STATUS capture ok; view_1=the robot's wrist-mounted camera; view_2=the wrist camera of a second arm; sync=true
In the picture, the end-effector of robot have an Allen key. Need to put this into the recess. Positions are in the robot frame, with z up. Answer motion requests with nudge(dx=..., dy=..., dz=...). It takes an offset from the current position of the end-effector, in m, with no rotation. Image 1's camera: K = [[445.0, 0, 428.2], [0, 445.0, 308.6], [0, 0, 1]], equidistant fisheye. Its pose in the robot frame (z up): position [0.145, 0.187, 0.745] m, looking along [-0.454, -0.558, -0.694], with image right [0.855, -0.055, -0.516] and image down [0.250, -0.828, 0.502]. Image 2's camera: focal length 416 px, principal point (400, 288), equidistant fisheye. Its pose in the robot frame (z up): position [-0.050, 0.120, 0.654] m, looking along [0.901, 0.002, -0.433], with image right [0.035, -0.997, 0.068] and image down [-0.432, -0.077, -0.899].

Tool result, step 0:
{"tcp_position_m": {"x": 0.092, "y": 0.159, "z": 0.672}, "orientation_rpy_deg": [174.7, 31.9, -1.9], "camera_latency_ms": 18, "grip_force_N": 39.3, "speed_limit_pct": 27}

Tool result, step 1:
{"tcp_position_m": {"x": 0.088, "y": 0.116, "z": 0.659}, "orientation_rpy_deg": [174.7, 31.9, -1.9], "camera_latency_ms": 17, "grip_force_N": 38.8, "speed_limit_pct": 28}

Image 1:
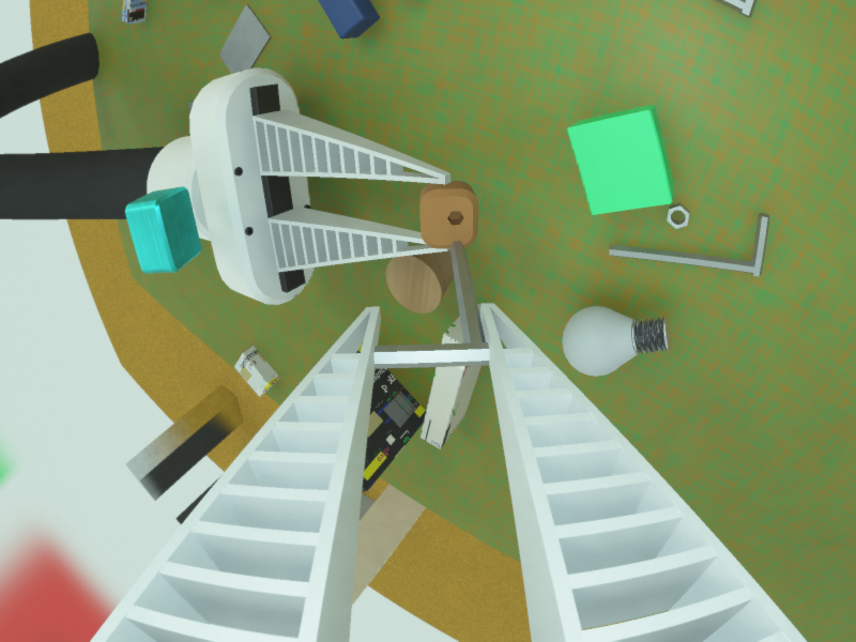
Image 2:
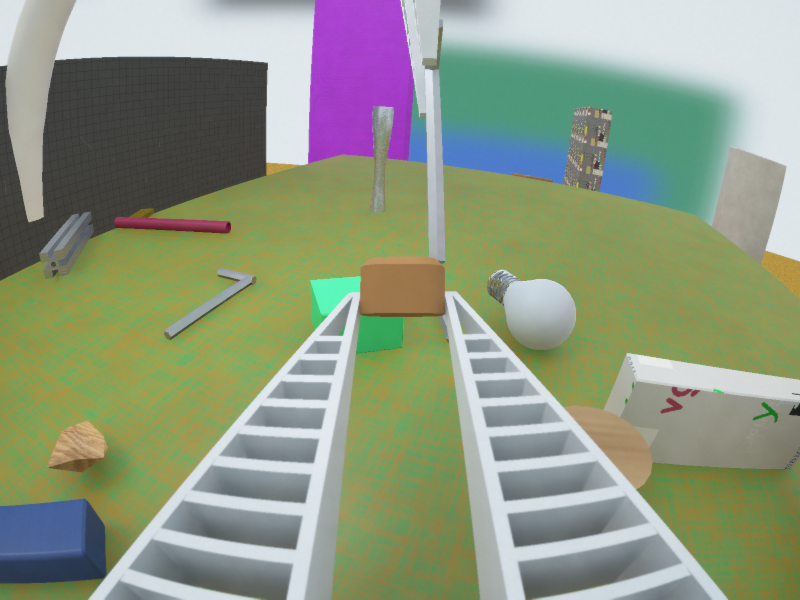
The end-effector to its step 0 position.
nudge(dx=0.004, dy=0.043, dz=0.013)
